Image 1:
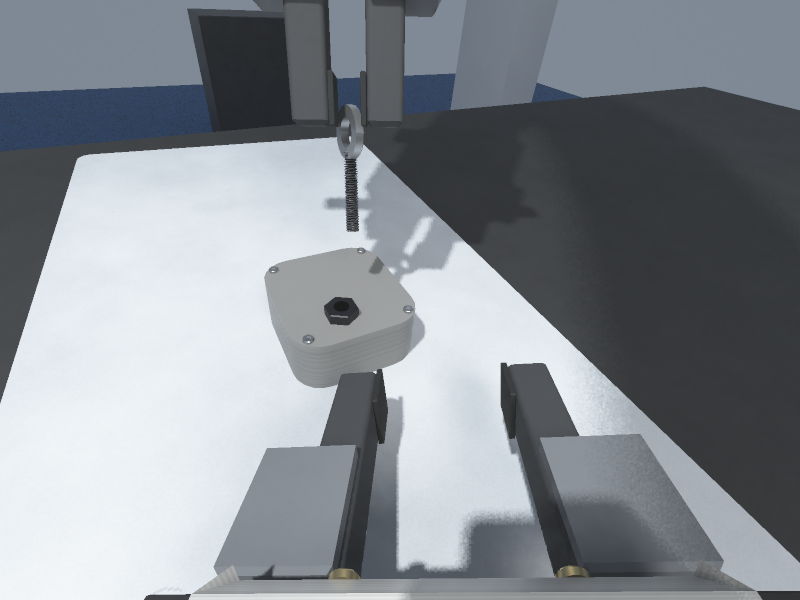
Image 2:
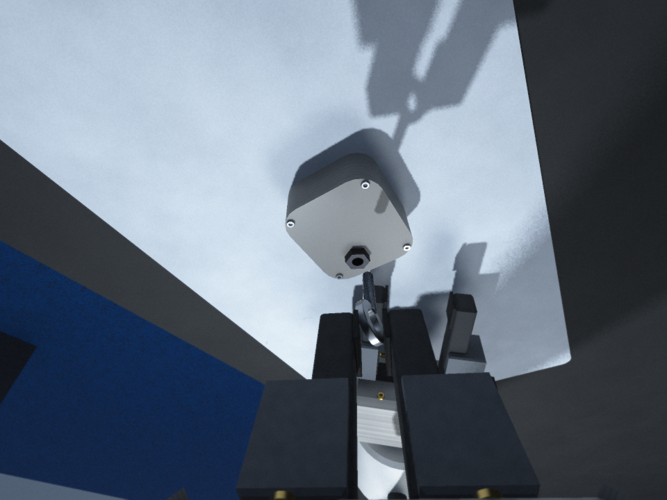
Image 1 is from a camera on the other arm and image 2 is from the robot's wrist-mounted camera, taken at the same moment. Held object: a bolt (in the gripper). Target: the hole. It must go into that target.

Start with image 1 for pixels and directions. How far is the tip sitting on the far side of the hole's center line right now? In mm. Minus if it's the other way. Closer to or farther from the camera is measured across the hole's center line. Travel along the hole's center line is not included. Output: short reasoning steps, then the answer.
Image 1: tip at (352,230), hole at (341,306)
Image 2: tip at (367,275), hole at (357,261)
Let g be the gap along the axis, d the offset away from image 1's camera, and s the offset to the right in image 1
s ≈ 4.4 mm
In image 1 it looks 28.0 mm out along the axis: 0.76 g + 0.65 d - 0.01 s = 28.0
In image 2 it looks 6.7 mm out along the axis: 0.72 g - 0.7 d - 0.03 s = 6.7
Solving: g = 24.1 mm, d = 15.0 mm
Answer: +15.0
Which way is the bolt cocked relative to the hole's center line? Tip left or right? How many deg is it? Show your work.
Tip at (352,230)
30 mm back along its center line: (350,144)
If it were straight, that would be at (352,150)
The difference has a component of 2.4 px left
At about 3.01 px/mm, that's 2.4 / 3.01 = 0.8 mm
Its rear end leans asin(0.8 / 30) = 2° that way, so its tip points right
Answer: Right, 2 degrees
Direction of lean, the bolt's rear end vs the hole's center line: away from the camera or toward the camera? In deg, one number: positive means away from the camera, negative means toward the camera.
+18
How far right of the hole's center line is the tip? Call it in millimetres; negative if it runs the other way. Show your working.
Tip at (352,230), hole at (341,306)
Gap along the axis ≈ 24.1 mm
Pushed straight in, it lands at (352,282)
Its miss has a component of 11.1 px right
Scale that way ≈ 2.55 px/mm
Offset = 11.1 / 2.55 = 4.4 mm
Answer: +4.4
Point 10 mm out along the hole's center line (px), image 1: (341,285)
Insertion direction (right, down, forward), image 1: [-0.08, 0.77, 0.64]
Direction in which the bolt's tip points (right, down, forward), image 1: [-0.02, 0.93, 0.37]
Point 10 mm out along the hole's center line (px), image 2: (359,275)
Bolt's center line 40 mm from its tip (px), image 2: (371,333)
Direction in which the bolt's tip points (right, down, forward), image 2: [0.05, -0.44, 0.90]
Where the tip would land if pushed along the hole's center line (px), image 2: (362,239)
